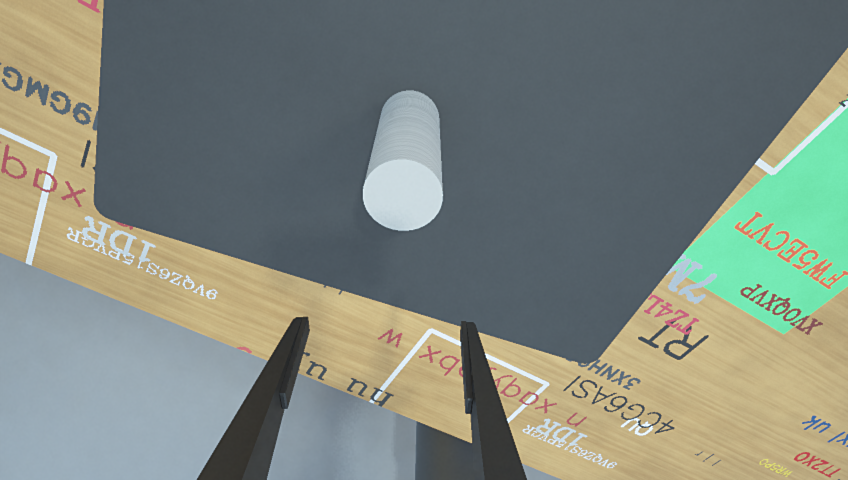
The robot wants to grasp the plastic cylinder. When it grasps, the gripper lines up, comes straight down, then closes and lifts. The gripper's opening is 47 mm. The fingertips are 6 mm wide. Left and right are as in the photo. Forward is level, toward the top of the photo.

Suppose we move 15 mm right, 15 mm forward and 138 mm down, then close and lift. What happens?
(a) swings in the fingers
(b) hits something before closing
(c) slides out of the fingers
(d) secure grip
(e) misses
b

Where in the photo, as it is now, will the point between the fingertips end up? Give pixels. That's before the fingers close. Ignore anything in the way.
(431, 124)

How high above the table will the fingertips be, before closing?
32 mm
